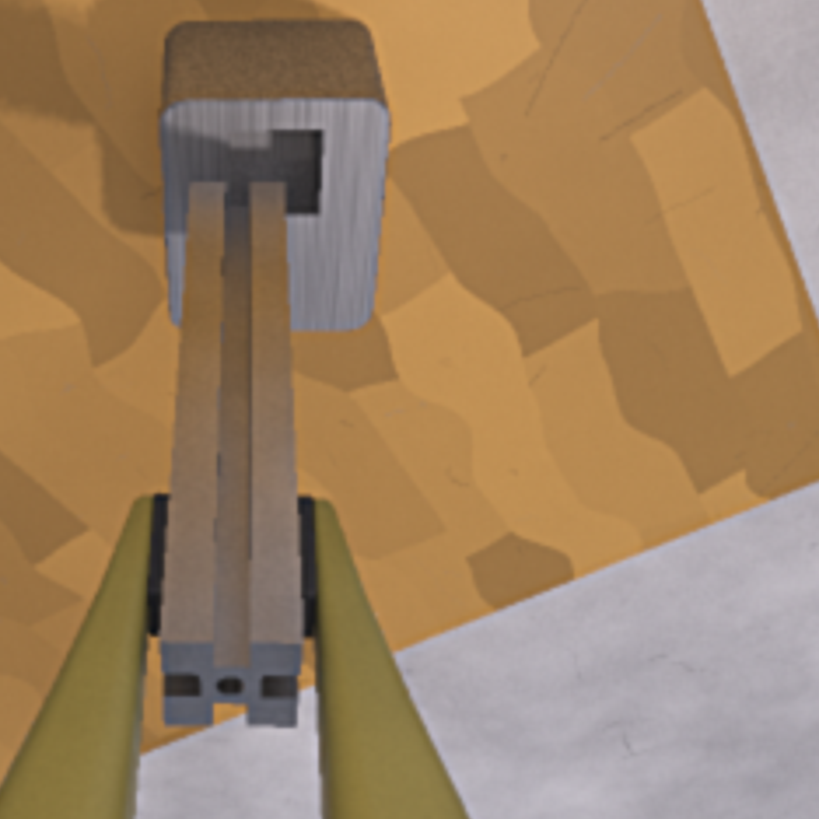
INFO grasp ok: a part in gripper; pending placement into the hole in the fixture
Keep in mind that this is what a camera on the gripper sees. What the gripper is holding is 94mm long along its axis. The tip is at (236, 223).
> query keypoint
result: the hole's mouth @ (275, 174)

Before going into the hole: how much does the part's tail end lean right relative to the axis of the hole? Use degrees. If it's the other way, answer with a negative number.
-1
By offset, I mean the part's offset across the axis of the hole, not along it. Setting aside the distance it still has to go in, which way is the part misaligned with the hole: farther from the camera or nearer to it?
Farther
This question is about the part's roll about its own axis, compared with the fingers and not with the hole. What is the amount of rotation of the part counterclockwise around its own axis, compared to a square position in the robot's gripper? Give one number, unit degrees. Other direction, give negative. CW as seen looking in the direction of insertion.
0
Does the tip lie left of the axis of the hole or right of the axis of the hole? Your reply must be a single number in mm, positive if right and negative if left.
-6.8
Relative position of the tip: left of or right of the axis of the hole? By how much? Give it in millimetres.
left, 6.8 mm
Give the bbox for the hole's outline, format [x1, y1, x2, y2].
[228, 129, 324, 216]
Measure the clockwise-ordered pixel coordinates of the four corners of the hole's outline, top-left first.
(228, 130), (324, 129), (319, 215), (229, 216)
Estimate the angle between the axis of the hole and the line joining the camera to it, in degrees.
28 deg
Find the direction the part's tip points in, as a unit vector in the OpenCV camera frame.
[0.01, -0.72, 0.69]
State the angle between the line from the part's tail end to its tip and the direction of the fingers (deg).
0 deg
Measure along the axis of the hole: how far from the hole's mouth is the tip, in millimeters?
8.1 mm
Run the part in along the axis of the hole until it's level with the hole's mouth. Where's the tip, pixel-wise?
(235, 198)
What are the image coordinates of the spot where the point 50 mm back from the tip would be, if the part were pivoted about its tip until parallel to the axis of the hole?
(242, 418)
